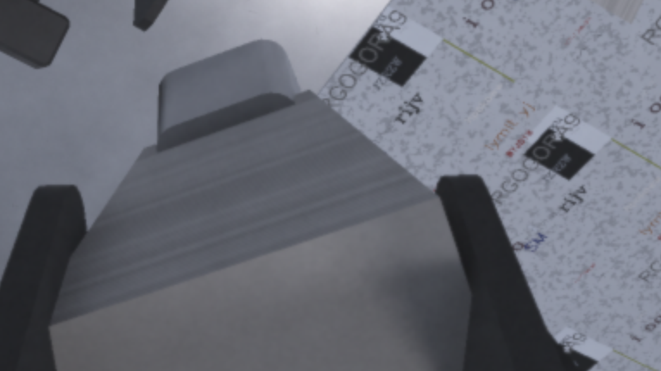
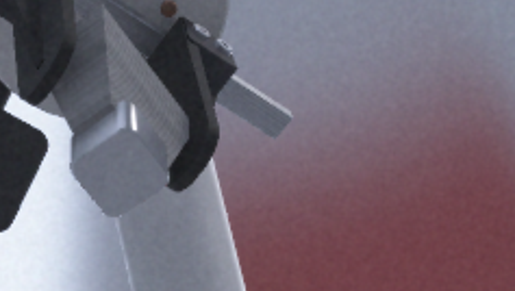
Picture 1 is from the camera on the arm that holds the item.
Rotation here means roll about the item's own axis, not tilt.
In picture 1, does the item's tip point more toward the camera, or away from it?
away
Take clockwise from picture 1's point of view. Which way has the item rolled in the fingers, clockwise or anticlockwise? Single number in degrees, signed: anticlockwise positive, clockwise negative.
19
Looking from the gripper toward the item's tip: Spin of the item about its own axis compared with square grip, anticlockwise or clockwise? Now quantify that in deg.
anticlockwise, 19°
